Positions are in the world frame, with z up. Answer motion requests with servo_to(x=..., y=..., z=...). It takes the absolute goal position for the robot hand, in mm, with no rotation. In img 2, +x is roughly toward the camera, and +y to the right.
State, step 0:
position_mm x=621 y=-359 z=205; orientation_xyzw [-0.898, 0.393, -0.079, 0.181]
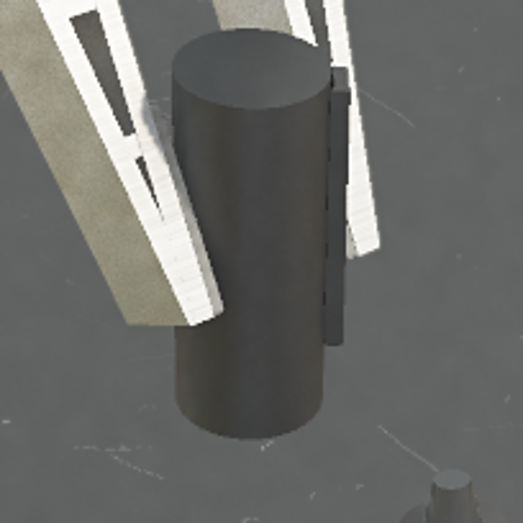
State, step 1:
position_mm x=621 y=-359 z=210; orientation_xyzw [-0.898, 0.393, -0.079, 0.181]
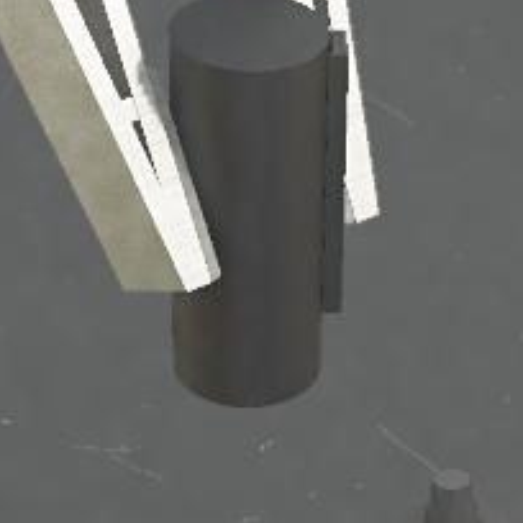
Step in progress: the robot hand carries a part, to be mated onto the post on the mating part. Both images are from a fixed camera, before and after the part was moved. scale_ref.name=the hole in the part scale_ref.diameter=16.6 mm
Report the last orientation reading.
[-0.898, 0.393, -0.079, 0.181]
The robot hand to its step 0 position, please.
servo_to(x=621, y=-359, z=205)
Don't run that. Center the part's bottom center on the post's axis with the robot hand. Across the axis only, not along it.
servo_to(x=636, y=-331, z=210)
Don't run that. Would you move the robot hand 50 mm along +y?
servo_to(x=621, y=-309, z=210)
